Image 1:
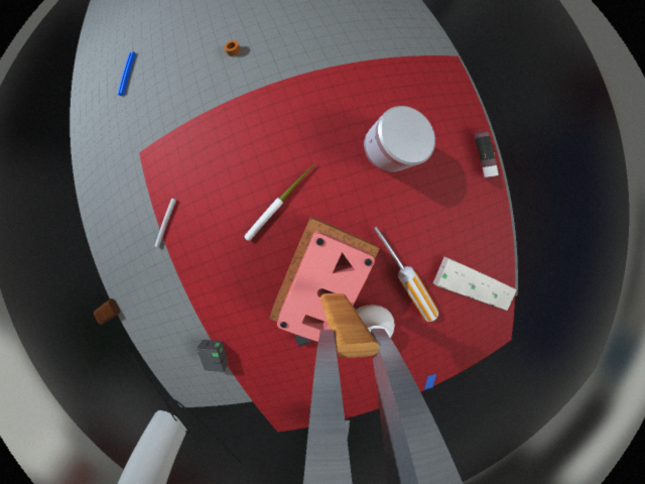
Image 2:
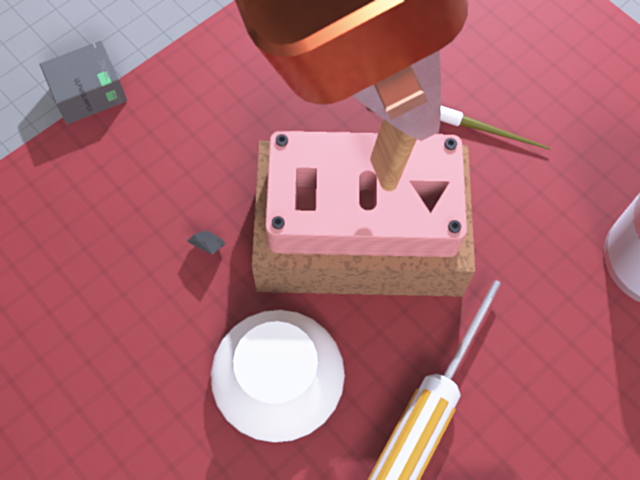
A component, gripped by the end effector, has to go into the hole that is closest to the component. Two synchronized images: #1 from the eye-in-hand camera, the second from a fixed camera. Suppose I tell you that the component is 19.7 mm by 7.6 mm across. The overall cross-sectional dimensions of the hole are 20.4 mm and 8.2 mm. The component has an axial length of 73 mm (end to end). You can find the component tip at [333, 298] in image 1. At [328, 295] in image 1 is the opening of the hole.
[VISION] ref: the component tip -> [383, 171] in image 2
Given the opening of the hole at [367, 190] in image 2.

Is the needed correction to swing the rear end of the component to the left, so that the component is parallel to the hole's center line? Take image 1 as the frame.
Yes
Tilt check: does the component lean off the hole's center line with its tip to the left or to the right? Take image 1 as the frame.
Left
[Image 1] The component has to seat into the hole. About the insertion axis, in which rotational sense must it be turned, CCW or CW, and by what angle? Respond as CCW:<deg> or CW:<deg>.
CW:21
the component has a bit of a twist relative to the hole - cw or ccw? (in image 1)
ccw
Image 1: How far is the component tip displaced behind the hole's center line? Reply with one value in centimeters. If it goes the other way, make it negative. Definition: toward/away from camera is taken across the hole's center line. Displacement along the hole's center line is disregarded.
-0.5
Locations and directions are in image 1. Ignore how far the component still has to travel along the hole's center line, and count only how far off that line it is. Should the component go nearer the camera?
No
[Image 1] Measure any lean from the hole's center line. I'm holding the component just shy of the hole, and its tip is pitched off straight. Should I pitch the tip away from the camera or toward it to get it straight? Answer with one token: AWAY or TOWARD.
TOWARD
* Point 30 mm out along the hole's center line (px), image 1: [332, 312]
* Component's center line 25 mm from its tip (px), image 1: [339, 311]
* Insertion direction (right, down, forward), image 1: [-0.04, -0.19, 0.98]
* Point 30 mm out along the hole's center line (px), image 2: [372, 158]
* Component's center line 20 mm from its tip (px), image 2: [391, 149]
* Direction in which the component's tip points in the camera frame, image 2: [-0.09, 0.37, 0.92]
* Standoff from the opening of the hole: 1.8 cm
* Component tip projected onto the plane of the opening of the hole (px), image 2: [380, 190]
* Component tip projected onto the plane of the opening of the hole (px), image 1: [331, 289]
